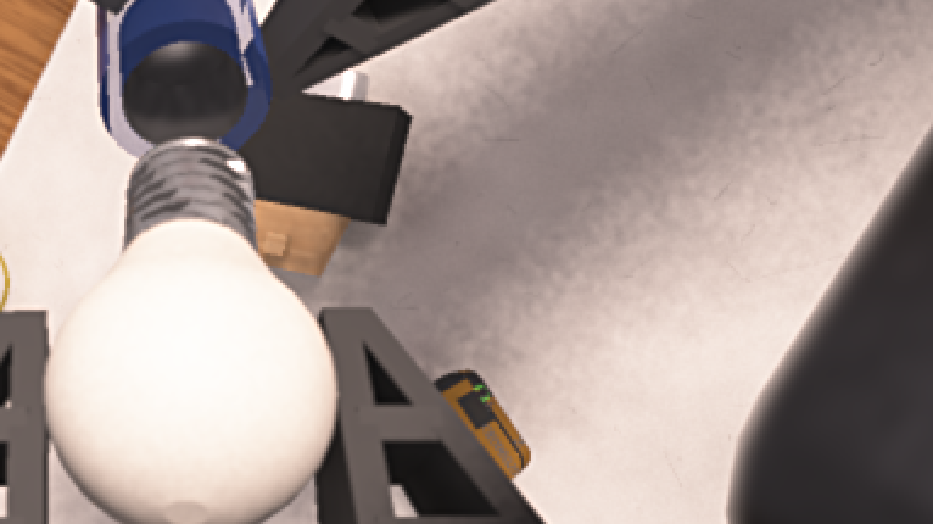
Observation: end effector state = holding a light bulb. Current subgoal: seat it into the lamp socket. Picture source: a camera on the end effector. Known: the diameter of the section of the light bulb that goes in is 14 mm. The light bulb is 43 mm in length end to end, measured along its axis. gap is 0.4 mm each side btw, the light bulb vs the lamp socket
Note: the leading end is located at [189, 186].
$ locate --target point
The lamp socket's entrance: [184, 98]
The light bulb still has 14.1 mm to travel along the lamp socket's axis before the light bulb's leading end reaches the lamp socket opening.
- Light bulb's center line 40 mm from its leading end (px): [186, 485]
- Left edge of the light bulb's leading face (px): [128, 191]
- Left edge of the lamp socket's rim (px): [122, 107]
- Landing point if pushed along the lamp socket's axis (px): [181, 111]
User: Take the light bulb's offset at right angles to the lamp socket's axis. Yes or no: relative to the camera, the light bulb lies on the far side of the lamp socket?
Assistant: Yes
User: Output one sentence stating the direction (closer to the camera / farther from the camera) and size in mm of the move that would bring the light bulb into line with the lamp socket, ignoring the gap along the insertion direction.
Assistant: Move it 1.7 mm closer to the camera.
